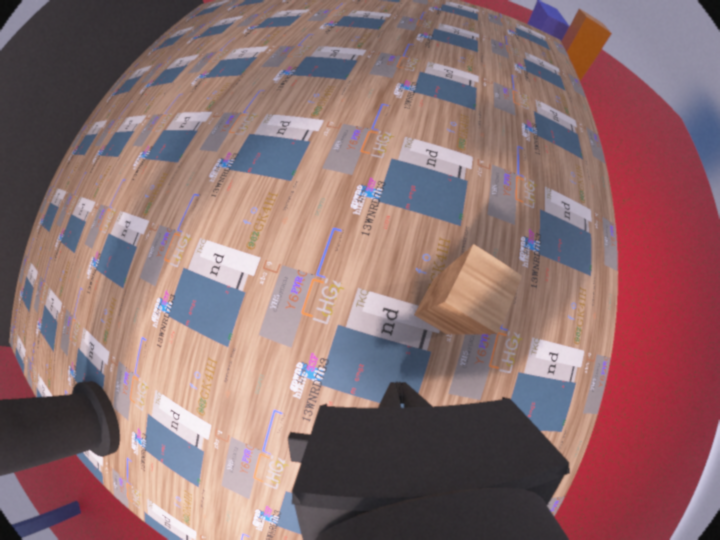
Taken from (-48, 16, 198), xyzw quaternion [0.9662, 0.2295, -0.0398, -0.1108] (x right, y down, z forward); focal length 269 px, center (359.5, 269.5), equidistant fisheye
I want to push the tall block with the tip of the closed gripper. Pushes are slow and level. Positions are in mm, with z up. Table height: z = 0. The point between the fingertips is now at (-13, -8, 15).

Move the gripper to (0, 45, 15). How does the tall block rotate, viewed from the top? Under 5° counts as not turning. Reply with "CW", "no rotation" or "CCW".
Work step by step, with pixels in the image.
The push goes from (397, 385) to (447, 323).
In the image, it goes mostly up.
The center of mass is at (458, 299). Projected to the push's height, it's at (446, 304).
The push's line passes right of the center of mass.
Pushing up, right of the center of mass, turns it counterclockwise.
Answer: CCW
